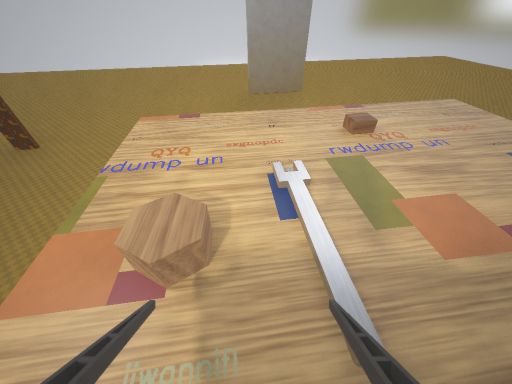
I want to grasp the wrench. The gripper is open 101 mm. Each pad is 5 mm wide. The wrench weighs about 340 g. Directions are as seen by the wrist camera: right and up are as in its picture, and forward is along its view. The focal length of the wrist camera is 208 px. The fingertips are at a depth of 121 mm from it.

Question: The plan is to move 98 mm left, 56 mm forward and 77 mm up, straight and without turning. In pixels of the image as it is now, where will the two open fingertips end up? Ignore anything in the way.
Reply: (72, 178) and (190, 177)

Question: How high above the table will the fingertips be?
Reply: 56 mm

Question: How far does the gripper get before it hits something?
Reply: All the way
